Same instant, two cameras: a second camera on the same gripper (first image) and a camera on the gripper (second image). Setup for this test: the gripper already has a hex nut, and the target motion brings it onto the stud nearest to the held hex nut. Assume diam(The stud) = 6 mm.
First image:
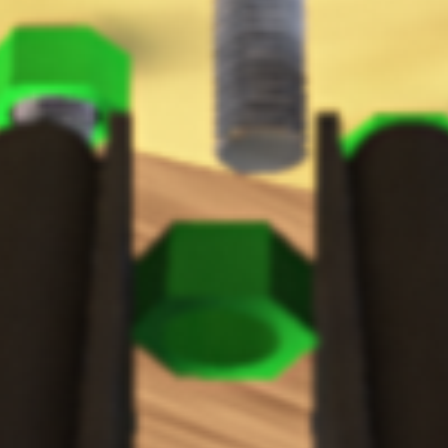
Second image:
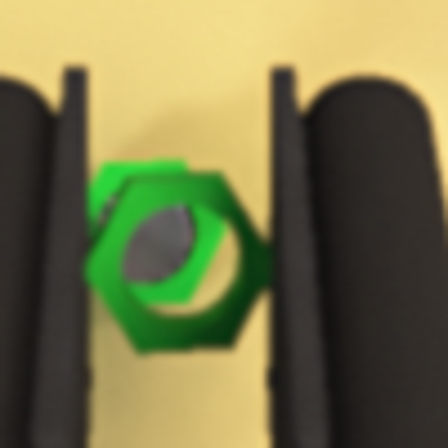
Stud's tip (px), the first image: (261, 155)
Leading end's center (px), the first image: (225, 260)
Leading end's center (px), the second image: (177, 254)
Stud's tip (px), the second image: (142, 235)
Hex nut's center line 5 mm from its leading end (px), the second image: (182, 266)
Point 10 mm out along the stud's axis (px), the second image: (140, 238)
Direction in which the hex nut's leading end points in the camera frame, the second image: [-0.05, 0.08, 1.00]
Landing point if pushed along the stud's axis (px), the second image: (177, 251)
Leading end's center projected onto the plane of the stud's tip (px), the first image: (225, 148)
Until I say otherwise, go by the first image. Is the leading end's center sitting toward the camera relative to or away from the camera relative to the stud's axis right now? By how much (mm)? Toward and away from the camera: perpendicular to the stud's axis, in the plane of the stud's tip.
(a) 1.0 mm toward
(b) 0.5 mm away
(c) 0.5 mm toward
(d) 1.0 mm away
a
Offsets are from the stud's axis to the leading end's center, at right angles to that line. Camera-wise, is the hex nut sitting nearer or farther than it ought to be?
nearer
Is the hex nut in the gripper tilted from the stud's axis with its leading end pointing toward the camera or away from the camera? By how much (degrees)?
Away, 7°
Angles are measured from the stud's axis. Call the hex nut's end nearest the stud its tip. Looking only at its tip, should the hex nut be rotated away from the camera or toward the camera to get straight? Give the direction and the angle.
Toward the camera, 7°
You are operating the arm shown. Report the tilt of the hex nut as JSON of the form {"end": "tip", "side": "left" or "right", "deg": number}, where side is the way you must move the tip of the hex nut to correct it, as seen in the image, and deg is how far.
{"end": "tip", "side": "left", "deg": 3}
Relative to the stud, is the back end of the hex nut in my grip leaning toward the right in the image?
No
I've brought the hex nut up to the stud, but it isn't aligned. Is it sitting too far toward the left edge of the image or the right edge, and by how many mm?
The left edge, 2.1 mm
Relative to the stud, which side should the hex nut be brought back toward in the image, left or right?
Right
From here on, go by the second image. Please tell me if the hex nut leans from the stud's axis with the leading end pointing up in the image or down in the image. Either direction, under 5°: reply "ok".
Up
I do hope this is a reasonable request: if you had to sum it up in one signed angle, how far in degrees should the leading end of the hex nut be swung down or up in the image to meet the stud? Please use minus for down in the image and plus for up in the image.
-7°
